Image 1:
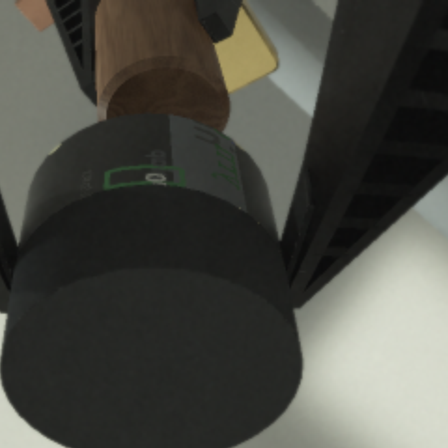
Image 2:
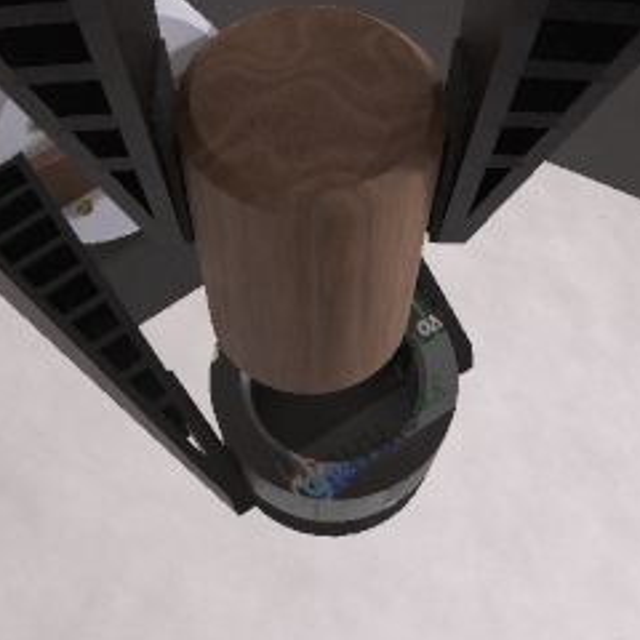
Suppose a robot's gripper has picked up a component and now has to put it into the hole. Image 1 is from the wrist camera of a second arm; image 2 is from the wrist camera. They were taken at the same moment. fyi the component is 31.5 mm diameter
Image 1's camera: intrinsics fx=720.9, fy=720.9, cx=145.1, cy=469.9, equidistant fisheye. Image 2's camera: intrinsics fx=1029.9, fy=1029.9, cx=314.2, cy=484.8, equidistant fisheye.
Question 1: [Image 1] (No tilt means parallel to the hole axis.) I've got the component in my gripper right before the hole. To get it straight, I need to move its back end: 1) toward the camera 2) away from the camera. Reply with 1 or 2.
2
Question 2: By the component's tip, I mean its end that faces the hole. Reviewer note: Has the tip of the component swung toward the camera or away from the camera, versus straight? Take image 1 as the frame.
The tip has swung 4.1° away from the camera.
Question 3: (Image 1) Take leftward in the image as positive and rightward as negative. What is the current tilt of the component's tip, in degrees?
-2.9°
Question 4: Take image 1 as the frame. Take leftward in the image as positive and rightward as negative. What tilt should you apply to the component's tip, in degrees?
2.9°
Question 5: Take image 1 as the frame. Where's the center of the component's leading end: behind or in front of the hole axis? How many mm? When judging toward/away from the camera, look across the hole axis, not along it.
in front, 2.1 mm
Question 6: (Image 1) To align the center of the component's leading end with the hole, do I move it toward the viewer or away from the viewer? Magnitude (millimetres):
away, 2.1 mm
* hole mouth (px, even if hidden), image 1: (148, 218)
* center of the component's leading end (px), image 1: (164, 116)
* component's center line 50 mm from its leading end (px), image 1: (150, 24)
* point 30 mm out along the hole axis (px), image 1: (147, 140)
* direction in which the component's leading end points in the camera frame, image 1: [0.06, 0.88, -0.47]
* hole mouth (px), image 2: (334, 377)
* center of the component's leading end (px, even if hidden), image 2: (309, 307)
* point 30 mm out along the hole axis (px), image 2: (338, 321)
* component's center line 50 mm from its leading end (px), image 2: (311, 113)
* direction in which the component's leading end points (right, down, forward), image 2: [-0.01, 0.30, 0.95]
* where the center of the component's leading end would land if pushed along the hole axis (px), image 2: (309, 380)
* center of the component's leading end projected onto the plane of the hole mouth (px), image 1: (170, 209)
